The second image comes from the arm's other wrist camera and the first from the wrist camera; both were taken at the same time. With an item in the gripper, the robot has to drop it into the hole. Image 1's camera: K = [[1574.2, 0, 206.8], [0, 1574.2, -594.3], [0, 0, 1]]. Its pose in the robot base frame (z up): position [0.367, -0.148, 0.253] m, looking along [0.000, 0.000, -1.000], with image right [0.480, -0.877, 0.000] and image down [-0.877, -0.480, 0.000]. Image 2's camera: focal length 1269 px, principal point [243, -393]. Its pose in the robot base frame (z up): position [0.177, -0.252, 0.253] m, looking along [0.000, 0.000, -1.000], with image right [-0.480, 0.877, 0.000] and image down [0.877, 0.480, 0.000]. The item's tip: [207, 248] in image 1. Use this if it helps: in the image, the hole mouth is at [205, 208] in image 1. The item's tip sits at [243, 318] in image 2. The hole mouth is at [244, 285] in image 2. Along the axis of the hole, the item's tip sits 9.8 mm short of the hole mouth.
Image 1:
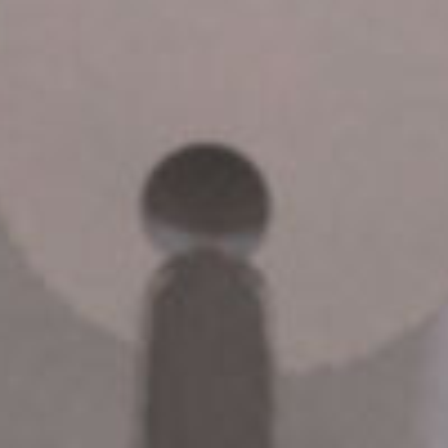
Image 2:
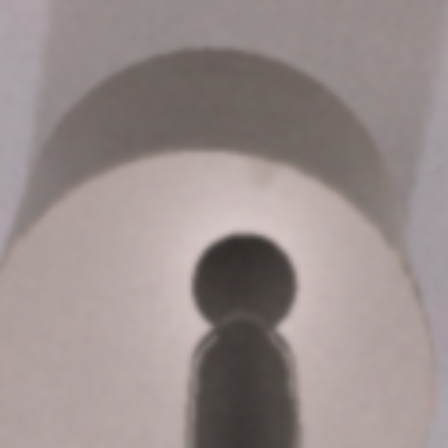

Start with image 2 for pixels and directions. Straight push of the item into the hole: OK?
Yes. It's lined up and straight, so guide it straight in.
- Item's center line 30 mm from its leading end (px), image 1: [207, 401]
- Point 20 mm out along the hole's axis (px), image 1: [205, 294]
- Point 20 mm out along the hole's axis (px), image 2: [244, 357]
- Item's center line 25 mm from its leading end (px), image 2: [243, 421]
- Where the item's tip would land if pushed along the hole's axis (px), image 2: [243, 285]
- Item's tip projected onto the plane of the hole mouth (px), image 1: [207, 208]
